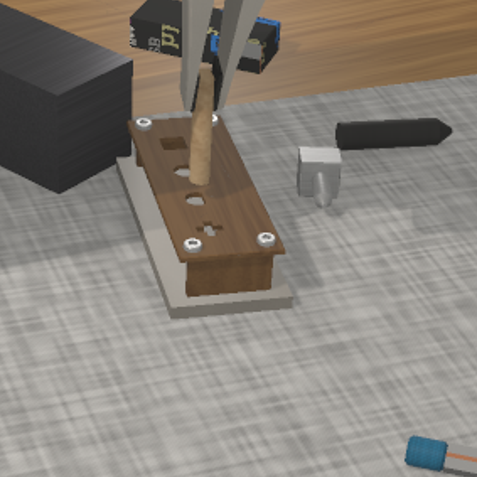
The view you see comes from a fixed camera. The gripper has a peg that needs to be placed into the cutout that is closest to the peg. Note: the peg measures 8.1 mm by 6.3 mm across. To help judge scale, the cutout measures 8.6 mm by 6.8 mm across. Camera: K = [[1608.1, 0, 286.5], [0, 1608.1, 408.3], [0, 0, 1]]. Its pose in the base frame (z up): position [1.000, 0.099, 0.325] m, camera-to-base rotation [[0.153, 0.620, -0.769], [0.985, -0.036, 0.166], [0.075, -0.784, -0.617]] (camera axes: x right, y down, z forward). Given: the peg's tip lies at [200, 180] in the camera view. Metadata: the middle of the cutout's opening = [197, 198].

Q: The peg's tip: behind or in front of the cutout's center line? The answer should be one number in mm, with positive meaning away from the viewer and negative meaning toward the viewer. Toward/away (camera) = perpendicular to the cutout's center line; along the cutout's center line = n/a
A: -0.1
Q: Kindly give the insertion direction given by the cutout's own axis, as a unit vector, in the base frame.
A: [0.00, 0.00, -1.00]
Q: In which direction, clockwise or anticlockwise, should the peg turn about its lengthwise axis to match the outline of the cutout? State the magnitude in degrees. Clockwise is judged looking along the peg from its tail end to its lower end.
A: Can't tell exactly from this view: probably between 22.0 deg clockwise and 11.0 deg anticlockwise. A closer look or another angle would help.
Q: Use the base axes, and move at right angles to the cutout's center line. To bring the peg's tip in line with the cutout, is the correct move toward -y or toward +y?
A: -y
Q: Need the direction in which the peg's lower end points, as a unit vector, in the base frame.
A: [0.00, 0.00, -1.00]
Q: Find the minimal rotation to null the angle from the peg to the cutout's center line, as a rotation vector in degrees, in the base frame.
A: [0, 0, 0]
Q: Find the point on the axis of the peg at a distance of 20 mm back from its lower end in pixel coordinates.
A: [203, 129]
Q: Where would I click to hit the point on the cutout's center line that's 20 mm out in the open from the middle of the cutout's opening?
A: [199, 148]
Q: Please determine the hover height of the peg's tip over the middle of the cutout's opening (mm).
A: 7.6
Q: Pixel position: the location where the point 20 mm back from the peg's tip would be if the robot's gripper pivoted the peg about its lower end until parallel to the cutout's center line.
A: [203, 129]
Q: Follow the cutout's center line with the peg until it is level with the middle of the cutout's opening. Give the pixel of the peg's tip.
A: [199, 199]
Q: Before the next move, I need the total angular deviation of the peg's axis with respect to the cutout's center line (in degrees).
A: 0.0
